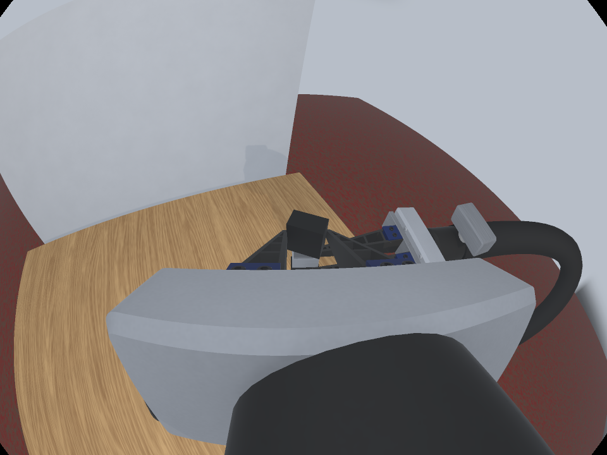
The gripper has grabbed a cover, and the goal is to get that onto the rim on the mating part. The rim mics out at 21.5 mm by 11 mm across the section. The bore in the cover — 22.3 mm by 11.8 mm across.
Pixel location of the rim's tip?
(305,253)

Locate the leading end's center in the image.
(306,247)

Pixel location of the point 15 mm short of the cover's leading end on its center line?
(307,234)

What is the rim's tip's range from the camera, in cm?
18.5 cm

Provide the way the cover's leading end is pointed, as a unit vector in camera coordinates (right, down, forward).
[-0.02, 0.64, 0.77]

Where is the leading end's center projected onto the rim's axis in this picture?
(306,240)

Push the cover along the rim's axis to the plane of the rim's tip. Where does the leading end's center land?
(305,260)

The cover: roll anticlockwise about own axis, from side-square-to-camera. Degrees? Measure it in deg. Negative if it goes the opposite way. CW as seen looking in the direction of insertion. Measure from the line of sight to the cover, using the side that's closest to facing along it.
-15

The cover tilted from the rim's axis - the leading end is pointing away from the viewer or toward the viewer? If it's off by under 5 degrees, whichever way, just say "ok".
ok

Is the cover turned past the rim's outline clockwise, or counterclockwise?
clockwise

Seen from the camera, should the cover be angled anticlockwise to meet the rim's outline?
Yes

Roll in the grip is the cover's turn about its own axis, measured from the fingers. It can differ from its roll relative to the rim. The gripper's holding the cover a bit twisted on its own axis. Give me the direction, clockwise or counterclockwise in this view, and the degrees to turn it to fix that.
Counterclockwise, 22°

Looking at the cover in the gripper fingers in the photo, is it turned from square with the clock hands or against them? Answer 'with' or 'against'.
with

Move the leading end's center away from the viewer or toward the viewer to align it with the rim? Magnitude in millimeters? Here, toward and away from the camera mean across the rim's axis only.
6 mm away

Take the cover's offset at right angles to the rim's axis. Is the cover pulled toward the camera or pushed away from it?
pulled

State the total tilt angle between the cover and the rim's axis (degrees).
1
